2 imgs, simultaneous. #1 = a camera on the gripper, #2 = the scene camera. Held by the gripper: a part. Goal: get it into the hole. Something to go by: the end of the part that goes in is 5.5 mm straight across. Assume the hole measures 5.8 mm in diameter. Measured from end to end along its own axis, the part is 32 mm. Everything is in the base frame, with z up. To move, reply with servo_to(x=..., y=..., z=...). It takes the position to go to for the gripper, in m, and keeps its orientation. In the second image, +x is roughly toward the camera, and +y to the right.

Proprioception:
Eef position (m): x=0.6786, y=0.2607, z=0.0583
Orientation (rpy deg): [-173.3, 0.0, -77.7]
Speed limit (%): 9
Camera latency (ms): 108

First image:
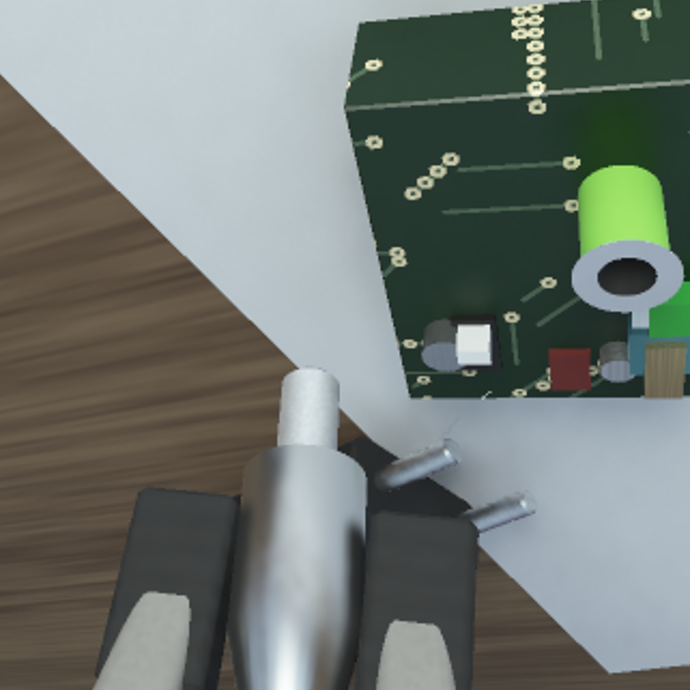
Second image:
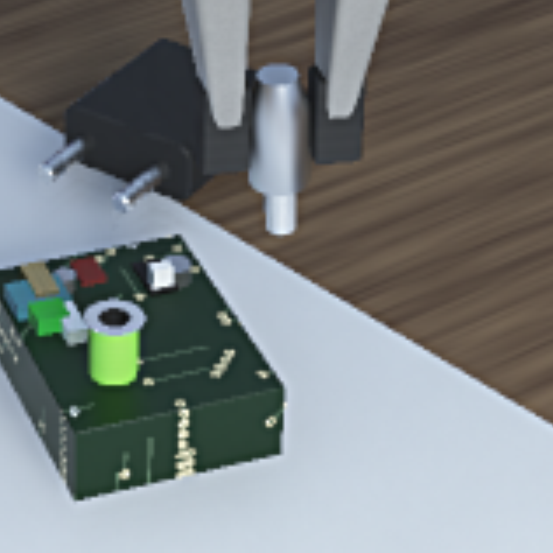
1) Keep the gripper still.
servo_to(x=0.6786, y=0.2607, z=0.0583)
